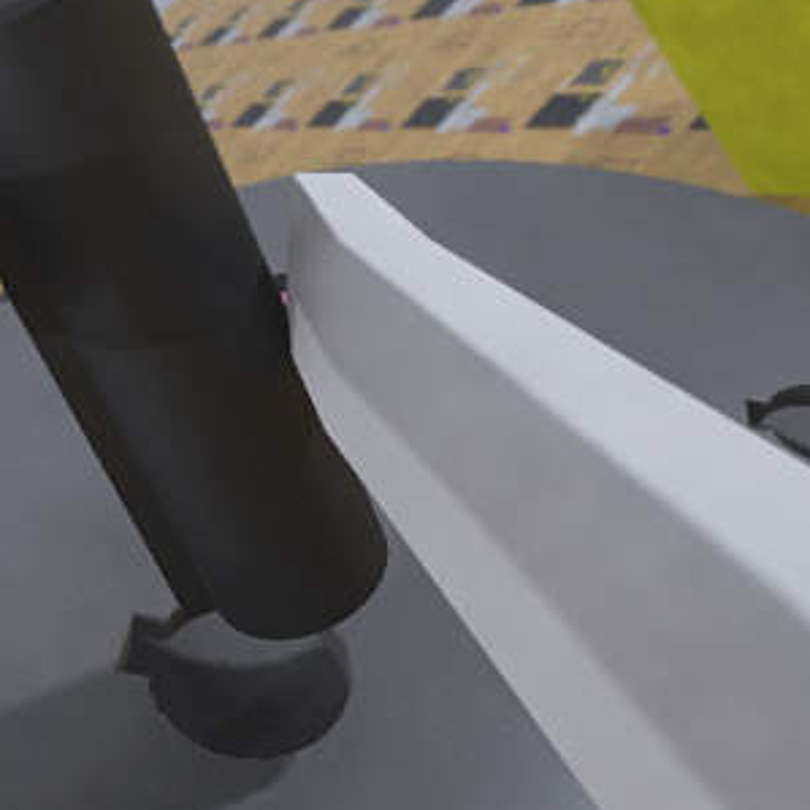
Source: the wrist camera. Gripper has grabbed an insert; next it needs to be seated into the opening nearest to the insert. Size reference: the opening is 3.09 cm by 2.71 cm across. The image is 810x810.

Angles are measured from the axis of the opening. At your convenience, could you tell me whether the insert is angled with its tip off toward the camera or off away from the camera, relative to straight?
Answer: Toward

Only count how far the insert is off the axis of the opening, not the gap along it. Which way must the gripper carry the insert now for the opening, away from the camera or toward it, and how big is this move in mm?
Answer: Toward the camera, 4.2 mm.

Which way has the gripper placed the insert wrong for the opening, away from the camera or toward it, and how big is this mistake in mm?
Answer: Away from the camera, 4.2 mm.

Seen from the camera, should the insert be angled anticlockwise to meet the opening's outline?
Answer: No

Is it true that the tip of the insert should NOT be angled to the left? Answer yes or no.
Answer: no

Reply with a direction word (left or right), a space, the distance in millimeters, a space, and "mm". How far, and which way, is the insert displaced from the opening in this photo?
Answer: right 6.4 mm

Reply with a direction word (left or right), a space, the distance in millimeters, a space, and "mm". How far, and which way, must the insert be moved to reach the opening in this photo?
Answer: left 6.4 mm
